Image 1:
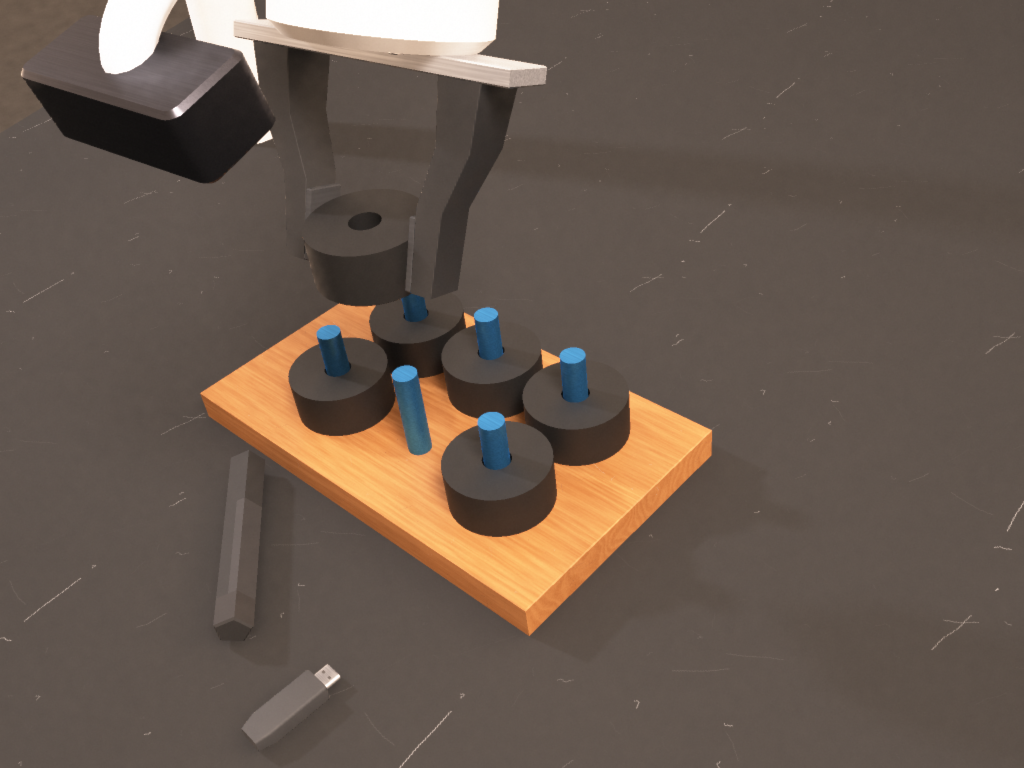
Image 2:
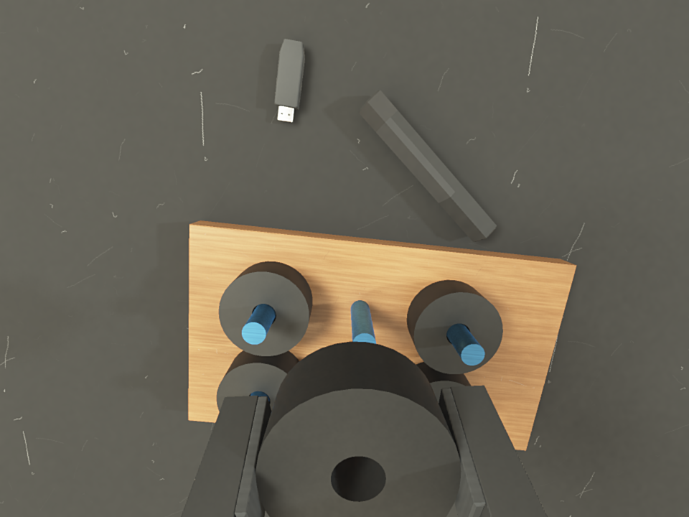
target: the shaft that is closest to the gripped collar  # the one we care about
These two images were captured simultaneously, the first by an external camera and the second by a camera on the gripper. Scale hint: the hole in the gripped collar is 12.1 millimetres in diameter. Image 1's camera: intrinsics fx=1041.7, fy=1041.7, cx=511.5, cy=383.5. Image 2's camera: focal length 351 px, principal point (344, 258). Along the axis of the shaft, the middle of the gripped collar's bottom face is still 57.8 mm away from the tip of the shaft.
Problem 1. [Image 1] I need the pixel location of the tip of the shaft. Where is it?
(404, 373)

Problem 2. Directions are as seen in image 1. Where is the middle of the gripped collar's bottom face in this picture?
(375, 270)

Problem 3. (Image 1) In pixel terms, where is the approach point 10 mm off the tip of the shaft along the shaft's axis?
(400, 354)

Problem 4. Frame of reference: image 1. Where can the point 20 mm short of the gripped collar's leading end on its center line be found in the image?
(365, 223)

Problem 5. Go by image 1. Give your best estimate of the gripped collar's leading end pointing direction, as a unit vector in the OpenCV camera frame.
[0.10, 0.76, 0.64]

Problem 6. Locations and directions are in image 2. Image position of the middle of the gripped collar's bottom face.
(355, 415)

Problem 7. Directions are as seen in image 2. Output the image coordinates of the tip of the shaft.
(364, 344)

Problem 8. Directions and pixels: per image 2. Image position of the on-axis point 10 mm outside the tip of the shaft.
(365, 355)

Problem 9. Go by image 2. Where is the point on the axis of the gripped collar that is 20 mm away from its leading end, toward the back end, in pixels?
(358, 475)

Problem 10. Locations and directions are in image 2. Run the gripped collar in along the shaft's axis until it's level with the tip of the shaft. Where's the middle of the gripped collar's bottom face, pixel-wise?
(350, 326)

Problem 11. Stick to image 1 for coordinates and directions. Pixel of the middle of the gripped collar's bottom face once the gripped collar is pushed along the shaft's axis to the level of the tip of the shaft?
(402, 390)

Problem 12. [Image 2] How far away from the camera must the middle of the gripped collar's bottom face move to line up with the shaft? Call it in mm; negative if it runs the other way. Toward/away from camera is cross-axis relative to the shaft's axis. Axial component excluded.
9

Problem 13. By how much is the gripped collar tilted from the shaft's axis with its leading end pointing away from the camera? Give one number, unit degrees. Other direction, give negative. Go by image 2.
0

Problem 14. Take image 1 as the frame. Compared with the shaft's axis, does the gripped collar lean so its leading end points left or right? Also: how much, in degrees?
0°
